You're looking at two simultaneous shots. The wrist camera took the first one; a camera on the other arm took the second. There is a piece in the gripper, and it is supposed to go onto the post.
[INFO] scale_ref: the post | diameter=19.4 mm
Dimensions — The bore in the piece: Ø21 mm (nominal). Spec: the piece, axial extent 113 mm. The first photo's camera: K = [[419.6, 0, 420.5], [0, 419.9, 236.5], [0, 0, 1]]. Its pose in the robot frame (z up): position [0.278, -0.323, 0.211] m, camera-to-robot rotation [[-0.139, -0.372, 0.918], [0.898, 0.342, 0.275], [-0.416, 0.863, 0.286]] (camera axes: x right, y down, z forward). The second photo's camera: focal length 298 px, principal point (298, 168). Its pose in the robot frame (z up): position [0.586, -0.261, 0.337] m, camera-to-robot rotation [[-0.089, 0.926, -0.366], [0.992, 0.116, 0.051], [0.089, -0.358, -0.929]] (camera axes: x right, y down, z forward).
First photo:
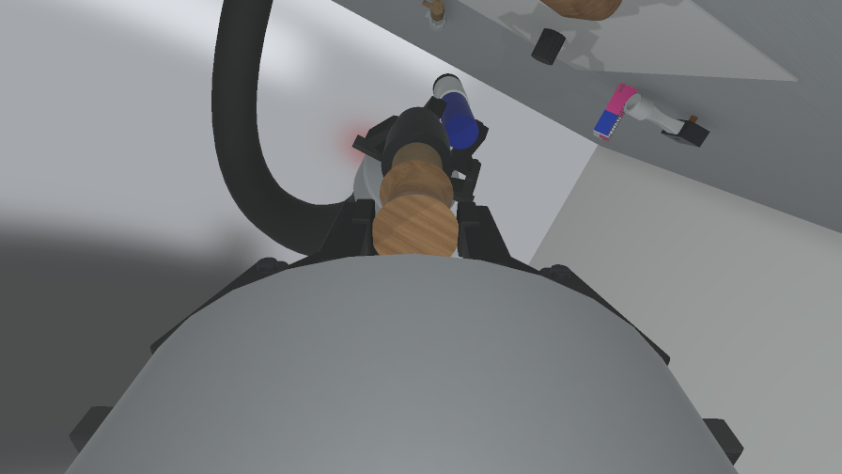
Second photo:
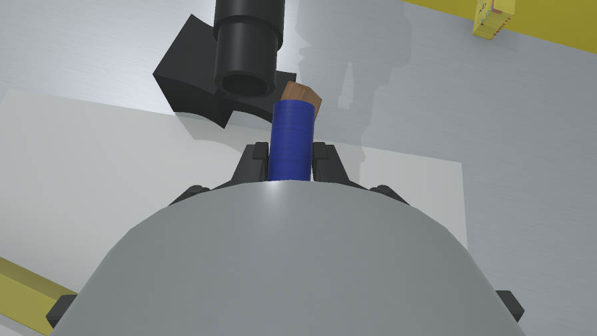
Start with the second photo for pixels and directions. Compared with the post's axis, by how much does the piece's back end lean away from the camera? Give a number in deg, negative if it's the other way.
1

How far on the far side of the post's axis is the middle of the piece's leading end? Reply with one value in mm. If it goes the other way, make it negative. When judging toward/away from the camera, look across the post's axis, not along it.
-7.2

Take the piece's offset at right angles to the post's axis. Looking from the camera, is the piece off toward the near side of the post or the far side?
Near side

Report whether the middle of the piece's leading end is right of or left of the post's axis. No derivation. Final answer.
left
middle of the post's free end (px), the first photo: (461, 132)
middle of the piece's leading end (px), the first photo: (418, 131)
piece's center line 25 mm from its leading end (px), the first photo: (417, 145)
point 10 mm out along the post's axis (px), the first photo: (463, 138)
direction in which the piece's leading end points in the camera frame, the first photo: [0.00, -0.50, 0.87]
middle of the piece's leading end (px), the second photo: (245, 86)
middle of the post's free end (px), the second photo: (294, 107)
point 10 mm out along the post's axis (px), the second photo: (296, 87)
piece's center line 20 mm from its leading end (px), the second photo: (248, 44)
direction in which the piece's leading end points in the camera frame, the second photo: [-0.04, 0.98, -0.18]
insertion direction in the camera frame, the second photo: [-0.07, 0.98, -0.16]
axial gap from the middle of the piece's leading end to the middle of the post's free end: 4.4 mm
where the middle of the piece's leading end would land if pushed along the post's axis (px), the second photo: (244, 95)
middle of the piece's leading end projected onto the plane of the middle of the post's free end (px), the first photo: (417, 128)
